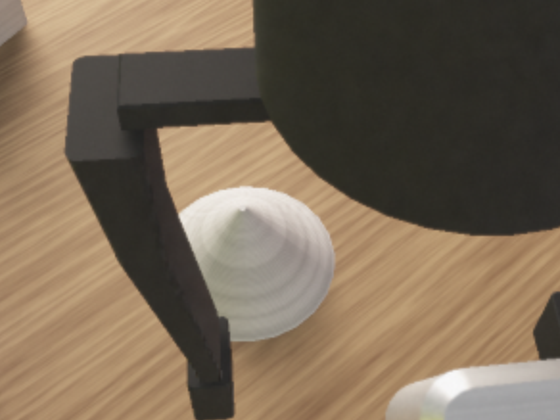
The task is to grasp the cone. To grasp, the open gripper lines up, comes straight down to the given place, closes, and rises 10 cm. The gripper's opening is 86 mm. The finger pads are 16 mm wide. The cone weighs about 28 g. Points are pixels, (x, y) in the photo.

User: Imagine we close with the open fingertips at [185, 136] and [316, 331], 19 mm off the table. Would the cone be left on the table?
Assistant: Yes.
